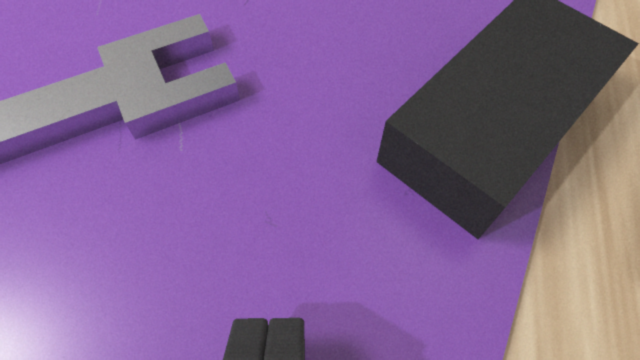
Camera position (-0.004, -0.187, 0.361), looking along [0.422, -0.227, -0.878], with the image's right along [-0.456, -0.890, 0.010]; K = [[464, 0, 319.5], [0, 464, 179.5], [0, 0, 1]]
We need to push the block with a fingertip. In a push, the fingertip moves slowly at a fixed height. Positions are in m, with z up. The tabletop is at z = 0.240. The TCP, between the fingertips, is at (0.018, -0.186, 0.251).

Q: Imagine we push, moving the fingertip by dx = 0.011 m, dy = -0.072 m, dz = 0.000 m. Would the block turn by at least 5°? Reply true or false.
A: true

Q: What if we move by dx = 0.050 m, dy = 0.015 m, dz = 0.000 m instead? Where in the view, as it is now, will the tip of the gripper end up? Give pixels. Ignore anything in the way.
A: (141, 191)

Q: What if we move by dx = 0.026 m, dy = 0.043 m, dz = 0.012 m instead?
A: (23, 313)
